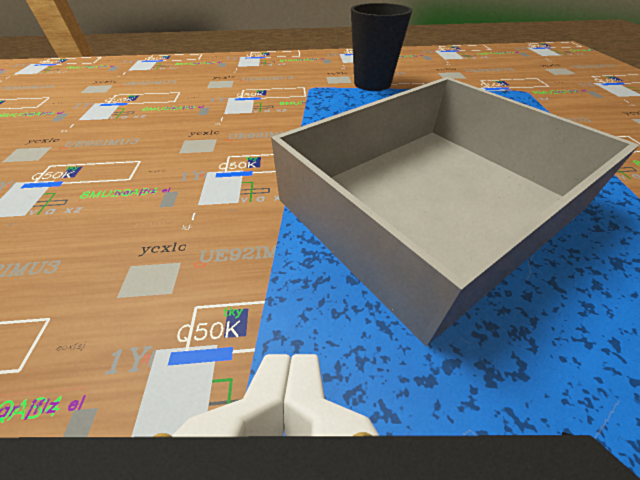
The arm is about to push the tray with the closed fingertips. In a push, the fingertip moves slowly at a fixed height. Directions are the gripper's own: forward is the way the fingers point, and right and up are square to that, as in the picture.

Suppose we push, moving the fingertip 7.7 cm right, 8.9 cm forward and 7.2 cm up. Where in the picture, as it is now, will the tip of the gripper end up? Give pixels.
(432, 172)

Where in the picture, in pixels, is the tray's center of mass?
(435, 185)

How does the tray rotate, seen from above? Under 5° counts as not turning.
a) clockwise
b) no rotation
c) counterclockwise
b
